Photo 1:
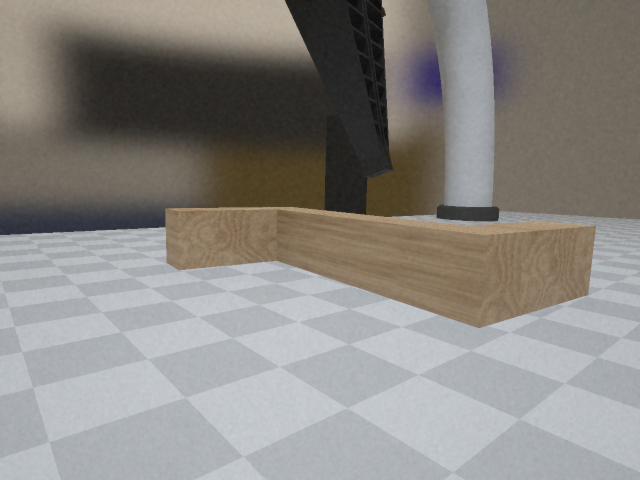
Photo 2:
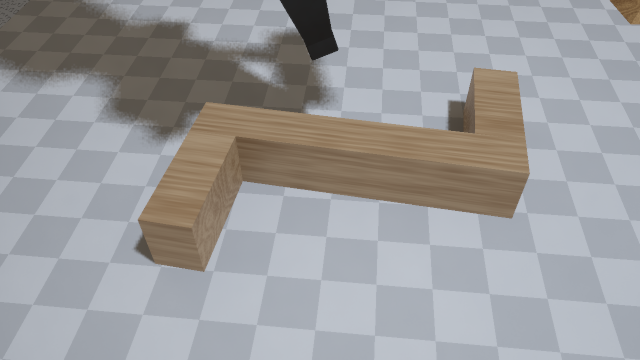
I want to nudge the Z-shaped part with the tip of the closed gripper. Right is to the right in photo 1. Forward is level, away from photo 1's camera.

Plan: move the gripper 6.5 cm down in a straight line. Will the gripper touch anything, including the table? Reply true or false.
true
